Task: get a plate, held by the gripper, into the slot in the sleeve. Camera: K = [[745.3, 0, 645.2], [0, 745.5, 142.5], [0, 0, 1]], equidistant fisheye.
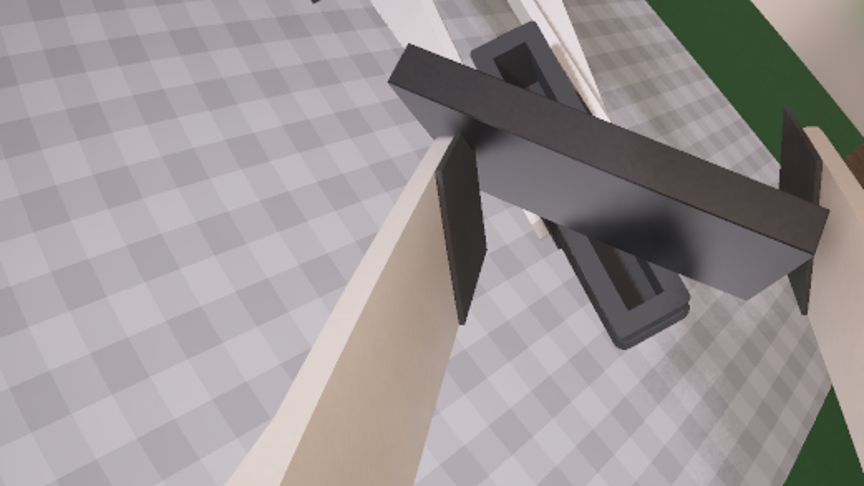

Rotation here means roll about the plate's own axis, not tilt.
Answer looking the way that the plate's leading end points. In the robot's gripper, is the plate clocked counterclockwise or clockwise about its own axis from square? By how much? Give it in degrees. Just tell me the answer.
24.3 degrees clockwise
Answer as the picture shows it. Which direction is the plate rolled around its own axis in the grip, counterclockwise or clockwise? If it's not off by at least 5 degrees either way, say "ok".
Clockwise
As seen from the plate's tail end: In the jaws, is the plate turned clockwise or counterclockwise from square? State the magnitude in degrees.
24.3 degrees clockwise
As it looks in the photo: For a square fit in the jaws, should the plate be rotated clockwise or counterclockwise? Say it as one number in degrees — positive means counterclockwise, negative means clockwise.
+24.3
